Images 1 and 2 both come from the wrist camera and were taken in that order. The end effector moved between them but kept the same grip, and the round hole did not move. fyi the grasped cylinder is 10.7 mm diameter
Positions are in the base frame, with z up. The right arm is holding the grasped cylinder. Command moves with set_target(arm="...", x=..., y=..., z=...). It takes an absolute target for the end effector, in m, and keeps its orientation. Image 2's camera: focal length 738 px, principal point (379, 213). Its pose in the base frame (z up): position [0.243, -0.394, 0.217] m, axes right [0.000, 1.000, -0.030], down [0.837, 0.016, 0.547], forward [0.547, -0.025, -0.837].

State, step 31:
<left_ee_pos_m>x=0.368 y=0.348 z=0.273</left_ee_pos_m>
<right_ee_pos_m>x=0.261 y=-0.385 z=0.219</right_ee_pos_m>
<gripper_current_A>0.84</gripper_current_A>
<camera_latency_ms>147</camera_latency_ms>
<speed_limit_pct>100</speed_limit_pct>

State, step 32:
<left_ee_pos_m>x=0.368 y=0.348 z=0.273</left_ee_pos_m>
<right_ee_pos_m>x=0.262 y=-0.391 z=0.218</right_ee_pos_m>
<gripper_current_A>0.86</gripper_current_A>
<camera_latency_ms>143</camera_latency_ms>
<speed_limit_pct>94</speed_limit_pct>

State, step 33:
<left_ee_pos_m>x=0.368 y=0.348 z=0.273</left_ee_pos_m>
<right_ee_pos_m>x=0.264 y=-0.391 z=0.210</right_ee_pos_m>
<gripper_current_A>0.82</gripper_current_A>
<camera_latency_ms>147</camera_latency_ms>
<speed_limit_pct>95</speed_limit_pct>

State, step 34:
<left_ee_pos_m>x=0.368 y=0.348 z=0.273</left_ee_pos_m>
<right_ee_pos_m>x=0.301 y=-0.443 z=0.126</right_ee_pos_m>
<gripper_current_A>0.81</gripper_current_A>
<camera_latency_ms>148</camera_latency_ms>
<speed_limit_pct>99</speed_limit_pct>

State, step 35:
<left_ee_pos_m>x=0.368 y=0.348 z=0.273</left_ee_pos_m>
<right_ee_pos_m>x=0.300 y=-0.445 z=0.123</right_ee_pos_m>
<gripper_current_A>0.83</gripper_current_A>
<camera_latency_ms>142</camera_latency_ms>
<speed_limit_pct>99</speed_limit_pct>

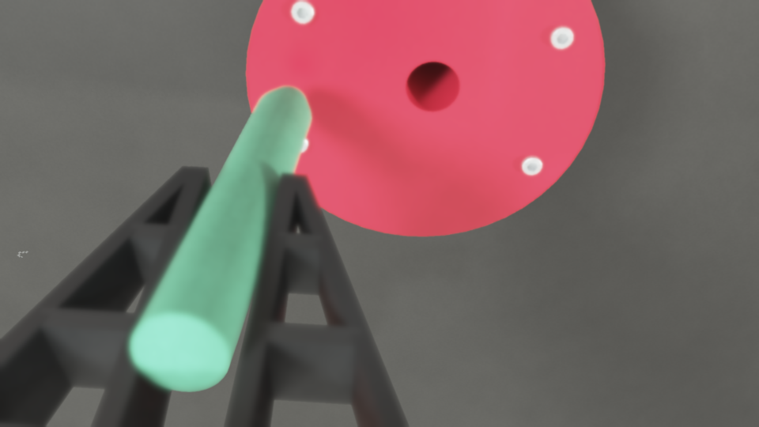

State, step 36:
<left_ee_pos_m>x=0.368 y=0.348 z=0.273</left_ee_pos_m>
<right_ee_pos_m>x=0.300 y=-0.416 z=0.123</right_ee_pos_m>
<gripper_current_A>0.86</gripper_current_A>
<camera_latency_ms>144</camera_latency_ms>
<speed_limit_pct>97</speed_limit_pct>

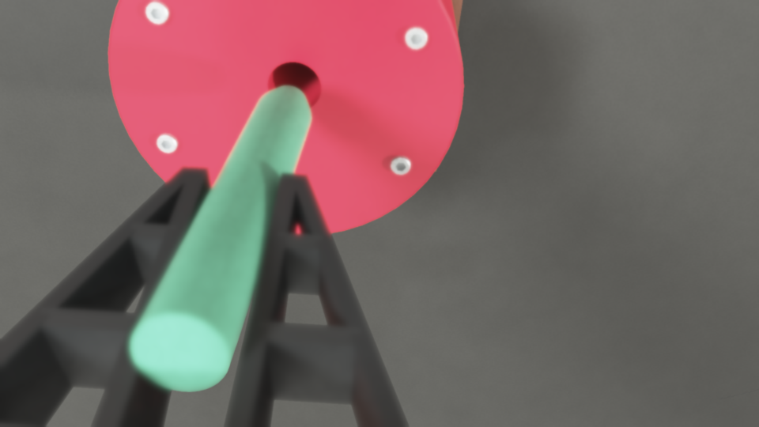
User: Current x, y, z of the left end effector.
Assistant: x=0.368 y=0.348 z=0.273
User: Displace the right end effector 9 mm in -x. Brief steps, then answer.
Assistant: Now at x=0.300 y=-0.416 z=0.123
Move by x=-0.009 y=0.000 z=0.000
x: 0.300 - 0.009 = 0.291
y: -0.416 + 0.000 = -0.416
z: 0.123 + 0.000 = 0.123
=> set_target(arm="right", x=0.291, y=-0.416, z=0.123)
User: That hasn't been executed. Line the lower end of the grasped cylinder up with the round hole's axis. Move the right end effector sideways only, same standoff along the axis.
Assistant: set_target(arm="right", x=0.301, y=-0.416, z=0.123)
